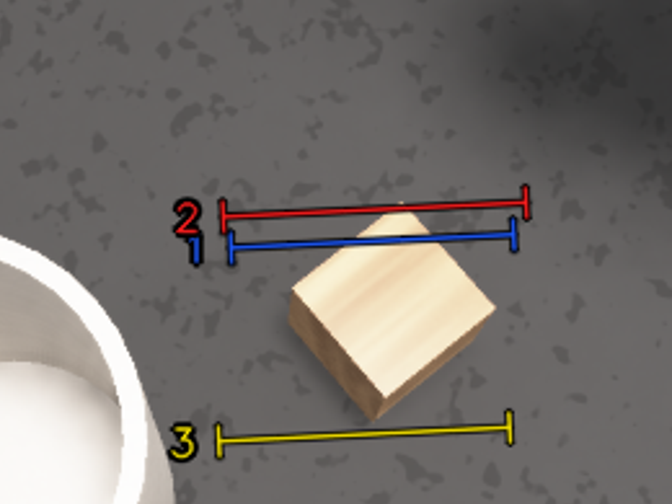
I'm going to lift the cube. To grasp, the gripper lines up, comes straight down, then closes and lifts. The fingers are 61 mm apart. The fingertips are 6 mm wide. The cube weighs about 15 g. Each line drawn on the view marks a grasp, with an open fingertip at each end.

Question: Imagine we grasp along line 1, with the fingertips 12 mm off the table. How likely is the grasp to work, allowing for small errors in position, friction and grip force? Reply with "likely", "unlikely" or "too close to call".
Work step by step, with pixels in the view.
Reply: Open fingertips: (230, 247) and (513, 234)
Way in: clear.
The fingers overlap it by 17 mm from their tips.
They only catch its edge, so the first finger pushes it aside.
Answer: unlikely
